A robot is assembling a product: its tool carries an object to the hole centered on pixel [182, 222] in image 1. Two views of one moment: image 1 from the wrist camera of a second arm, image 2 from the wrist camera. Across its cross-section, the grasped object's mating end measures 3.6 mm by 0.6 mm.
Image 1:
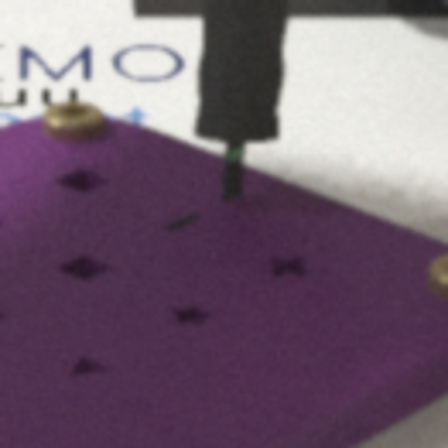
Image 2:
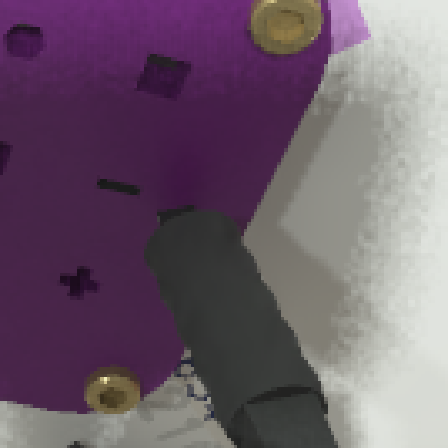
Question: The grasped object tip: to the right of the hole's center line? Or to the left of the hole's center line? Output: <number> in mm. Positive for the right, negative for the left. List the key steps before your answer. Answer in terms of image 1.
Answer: Leading end at (231, 198), hole at (182, 222)
Gap along the axis ≈ 0.6 mm
Pushed straight in, it lands at (231, 204)
Its miss has a component of 48.1 px to the right
Scale that way ≈ 11.52 px/mm
Offset = 48.1 / 11.52 = 4.2 mm
Answer: 4.2
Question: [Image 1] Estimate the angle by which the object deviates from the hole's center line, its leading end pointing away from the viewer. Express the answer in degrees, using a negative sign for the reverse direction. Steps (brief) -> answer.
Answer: If it were straight, the object would be seen about 65° from end-on
It's seen about 79° from end-on
Its back end leans 79 - 65 = 14° away from the viewer, so its leading end points toward the viewer
Answer: -14
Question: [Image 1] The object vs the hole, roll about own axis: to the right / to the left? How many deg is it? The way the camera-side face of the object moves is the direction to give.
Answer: Right, 19°
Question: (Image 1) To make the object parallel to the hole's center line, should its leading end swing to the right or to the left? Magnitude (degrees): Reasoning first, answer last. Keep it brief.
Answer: Leading end at (231, 198)
10 mm back along its center line: (240, 81)
If it were straight, that would be at (236, 88)
The difference has a component of 3.6 px to the right
At about 11.75 px/mm, that's 3.6 / 11.75 = 0.3 mm
Its back end leans asin(0.3 / 10) = 2° that way, so its leading end points to the left
Answer: Right, 2°
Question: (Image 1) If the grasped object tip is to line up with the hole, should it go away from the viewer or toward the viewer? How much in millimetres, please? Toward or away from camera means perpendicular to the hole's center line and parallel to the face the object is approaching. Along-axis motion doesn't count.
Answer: Toward, 3.8 mm
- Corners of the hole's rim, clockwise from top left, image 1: (162, 227), (193, 213), (202, 217), (171, 231)
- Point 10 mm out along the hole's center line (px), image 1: (186, 111)
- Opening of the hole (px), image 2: (118, 187)
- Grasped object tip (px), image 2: (174, 210)
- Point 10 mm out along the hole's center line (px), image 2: (121, 261)
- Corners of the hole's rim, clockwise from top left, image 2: (99, 177), (142, 187), (138, 196), (95, 186)
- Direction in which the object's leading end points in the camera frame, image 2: [-0.22, -0.68, 0.70]
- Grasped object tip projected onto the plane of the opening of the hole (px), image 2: (174, 206)
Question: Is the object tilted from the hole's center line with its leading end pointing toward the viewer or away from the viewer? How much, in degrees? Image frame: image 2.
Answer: Away, 3°
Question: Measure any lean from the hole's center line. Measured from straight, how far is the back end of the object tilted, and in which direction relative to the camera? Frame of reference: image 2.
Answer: 3°, toward the camera
